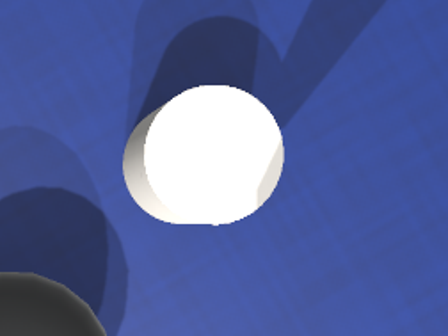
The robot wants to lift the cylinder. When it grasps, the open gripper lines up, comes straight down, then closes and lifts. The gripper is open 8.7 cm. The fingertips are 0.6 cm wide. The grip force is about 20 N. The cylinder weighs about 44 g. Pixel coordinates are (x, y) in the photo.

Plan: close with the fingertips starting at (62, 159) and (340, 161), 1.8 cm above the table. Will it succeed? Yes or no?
Yes
